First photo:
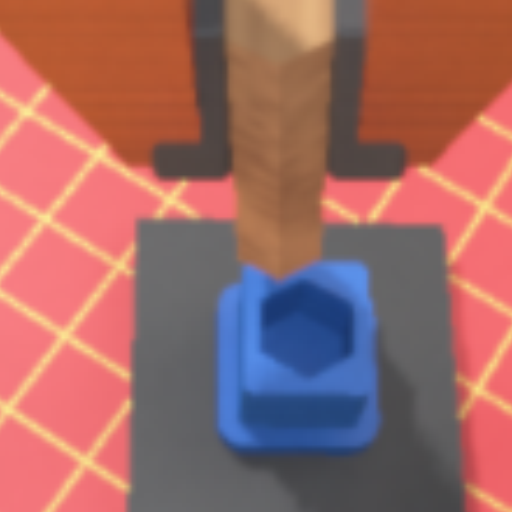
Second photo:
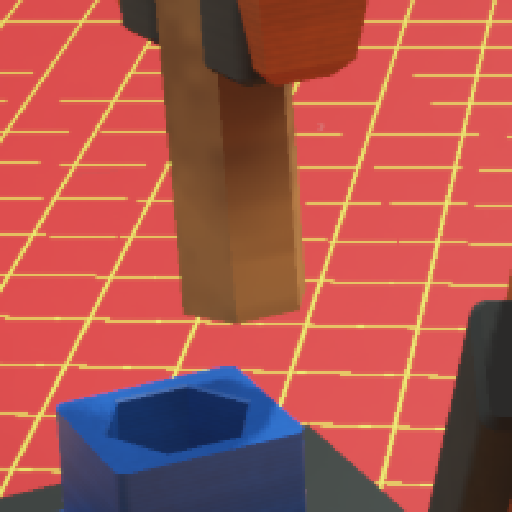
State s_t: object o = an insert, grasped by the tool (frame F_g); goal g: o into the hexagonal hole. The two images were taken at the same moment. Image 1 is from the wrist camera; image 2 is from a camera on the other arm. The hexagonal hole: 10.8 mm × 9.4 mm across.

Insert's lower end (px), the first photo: (279, 237)
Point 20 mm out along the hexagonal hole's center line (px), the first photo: (330, 238)
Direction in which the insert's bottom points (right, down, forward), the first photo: [0.00, 0.49, 0.87]
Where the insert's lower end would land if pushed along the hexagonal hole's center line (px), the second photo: (247, 380)
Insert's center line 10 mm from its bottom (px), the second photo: (234, 163)
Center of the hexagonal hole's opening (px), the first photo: (307, 326)
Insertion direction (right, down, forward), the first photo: [-0.09, 0.49, 0.87]

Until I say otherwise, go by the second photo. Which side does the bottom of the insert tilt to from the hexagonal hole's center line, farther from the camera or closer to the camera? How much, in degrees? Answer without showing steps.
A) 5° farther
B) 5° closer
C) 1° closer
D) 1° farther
B
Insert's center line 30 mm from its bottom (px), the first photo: (279, 76)
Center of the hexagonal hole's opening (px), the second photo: (177, 417)
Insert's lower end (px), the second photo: (244, 301)
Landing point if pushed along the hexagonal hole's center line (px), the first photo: (273, 263)

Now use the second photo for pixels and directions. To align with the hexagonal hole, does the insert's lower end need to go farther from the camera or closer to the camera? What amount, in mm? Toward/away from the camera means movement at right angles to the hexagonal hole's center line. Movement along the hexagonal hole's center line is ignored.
Closer, 5.6 mm

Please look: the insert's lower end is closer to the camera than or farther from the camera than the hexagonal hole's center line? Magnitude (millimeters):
Farther, 5.6 mm
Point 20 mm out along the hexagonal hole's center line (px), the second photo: (163, 143)

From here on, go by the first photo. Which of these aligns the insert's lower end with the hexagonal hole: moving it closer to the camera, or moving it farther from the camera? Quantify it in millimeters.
Closer, 5.9 mm

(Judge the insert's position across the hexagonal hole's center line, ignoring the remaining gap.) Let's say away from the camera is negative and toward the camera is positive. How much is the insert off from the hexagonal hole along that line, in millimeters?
-5.9 mm
